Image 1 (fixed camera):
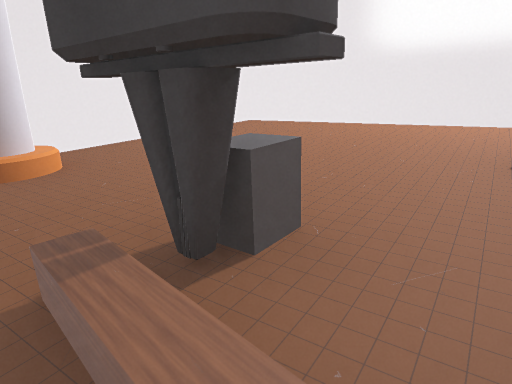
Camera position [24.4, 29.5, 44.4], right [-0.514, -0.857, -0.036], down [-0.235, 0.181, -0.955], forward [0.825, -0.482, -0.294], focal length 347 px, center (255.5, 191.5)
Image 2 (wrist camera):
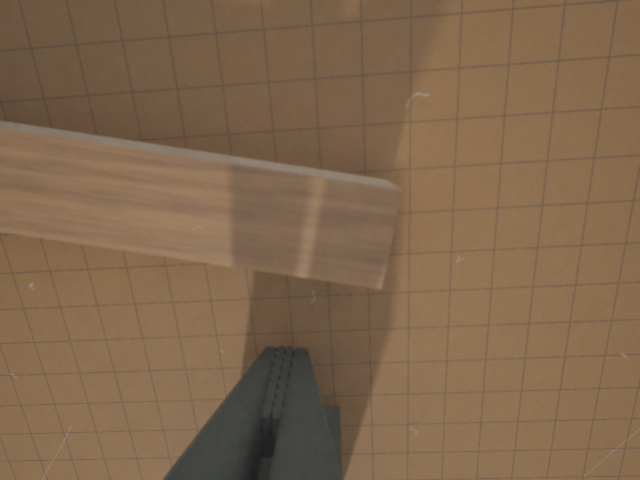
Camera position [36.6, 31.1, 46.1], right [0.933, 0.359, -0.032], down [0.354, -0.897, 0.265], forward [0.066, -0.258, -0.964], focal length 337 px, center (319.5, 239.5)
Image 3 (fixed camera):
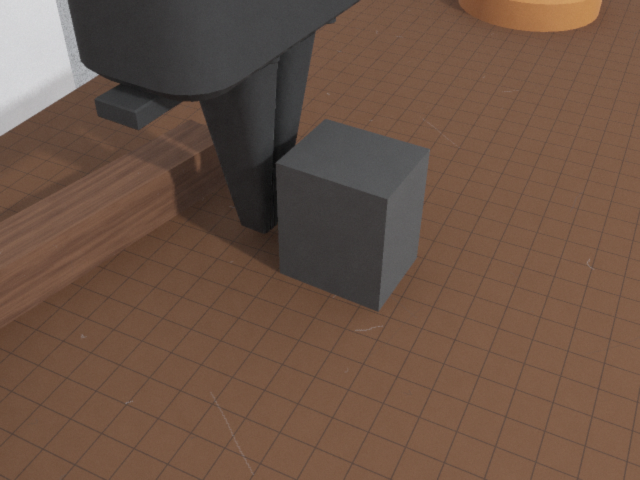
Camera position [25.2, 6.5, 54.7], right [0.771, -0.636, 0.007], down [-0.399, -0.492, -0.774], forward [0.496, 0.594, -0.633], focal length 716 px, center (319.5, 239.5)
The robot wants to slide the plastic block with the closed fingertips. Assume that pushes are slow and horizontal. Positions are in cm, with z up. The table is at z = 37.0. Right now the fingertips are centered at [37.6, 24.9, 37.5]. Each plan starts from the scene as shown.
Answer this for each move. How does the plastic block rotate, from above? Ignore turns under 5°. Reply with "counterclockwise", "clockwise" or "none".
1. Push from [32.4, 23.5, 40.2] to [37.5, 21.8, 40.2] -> clockwise
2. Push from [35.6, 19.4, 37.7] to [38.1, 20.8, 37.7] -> none
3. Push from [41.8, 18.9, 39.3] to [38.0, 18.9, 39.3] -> clockwise
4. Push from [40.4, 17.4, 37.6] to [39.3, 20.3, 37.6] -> none
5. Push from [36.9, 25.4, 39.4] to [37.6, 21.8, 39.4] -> counterclockwise
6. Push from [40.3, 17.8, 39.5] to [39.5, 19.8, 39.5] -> none
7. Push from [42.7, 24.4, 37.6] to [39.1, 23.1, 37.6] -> counterclockwise
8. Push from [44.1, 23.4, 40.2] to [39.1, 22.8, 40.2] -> counterclockwise
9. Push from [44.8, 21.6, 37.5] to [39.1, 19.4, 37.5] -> clockwise
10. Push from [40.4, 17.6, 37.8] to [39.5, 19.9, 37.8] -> none
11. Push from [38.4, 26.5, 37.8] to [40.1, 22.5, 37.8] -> clockwise
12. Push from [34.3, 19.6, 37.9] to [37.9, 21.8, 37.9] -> clockwise
